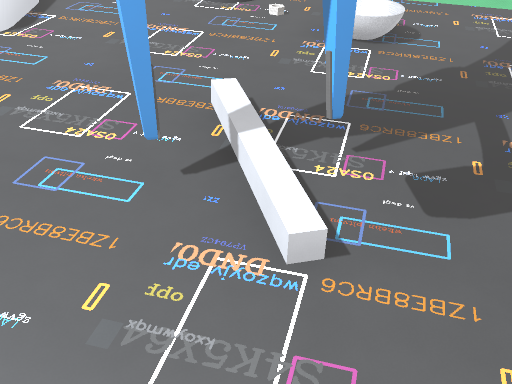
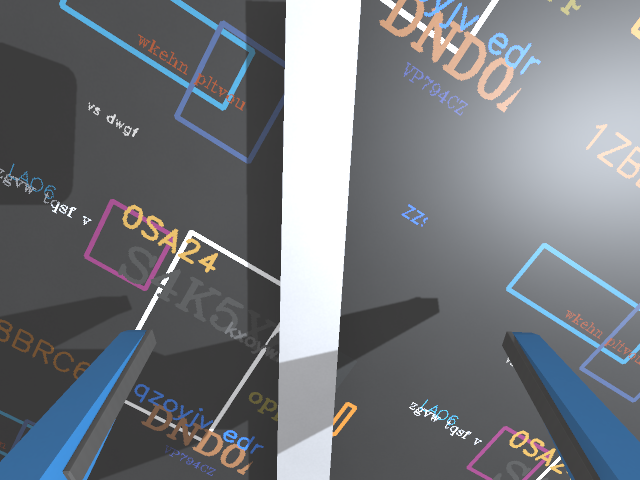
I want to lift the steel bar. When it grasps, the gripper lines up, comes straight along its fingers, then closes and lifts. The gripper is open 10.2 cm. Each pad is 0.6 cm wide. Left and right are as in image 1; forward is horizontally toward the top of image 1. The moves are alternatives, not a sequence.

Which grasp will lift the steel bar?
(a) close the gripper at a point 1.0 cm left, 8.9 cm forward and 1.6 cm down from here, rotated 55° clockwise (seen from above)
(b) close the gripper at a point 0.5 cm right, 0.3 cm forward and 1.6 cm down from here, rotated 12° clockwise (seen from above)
(b)

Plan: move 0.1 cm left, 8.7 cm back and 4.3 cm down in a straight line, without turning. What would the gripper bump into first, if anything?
The table

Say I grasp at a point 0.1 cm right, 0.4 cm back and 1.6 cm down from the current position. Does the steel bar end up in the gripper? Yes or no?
Yes

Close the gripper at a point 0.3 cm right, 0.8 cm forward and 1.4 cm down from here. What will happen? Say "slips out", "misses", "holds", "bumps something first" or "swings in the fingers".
holds

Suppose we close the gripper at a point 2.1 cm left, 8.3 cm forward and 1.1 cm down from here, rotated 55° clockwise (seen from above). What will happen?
It slips out of the fingers as they lift.
